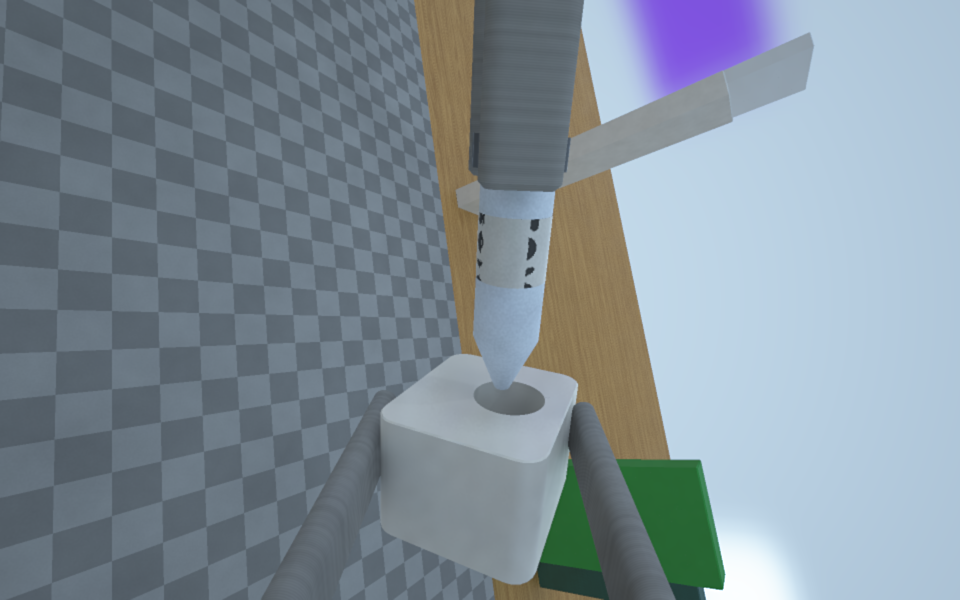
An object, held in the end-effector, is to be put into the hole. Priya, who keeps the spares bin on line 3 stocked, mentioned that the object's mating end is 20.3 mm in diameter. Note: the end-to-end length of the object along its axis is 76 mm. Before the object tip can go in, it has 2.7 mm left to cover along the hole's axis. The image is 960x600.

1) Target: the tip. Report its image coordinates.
x=501, y=385
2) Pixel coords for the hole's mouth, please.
x=509, y=396
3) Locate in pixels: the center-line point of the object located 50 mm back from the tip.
x=513, y=234
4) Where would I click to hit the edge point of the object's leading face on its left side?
x=494, y=384
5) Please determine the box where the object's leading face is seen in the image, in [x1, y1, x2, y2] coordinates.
[494, 381, 509, 389]
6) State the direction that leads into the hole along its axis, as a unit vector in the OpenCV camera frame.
[-0.06, 0.97, 0.25]
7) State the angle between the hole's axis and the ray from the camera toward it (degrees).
62 deg
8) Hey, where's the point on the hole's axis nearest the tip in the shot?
x=509, y=389
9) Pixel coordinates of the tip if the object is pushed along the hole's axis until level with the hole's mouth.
x=501, y=392
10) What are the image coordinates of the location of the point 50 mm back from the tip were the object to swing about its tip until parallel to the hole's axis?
x=514, y=231
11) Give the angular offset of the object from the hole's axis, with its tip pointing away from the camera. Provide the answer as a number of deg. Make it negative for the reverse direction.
7
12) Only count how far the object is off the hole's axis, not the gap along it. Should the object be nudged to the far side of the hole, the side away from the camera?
No
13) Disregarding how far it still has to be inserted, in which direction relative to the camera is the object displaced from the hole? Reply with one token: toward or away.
away
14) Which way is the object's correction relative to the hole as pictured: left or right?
Right
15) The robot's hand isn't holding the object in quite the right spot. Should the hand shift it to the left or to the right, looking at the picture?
It should shift it to the right.
